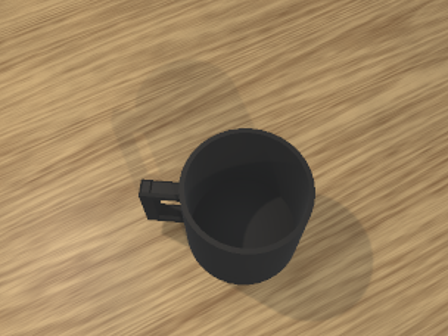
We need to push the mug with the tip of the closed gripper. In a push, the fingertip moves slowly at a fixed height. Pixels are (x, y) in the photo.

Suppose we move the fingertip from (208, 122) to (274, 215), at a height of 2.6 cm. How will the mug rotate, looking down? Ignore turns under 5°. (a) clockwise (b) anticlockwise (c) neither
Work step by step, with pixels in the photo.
In the photo, it goes mostly down.
The center of mass is at (235, 213).
The push's line passes right of the center of mass.
Pushing down, right of the center of mass, turns it clockwise.
Answer: a
